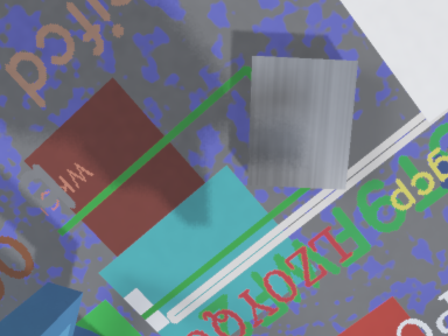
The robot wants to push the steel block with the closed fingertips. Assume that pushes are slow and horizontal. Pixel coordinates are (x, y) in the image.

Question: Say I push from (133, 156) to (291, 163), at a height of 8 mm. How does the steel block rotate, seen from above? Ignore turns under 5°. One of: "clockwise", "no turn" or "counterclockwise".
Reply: counterclockwise
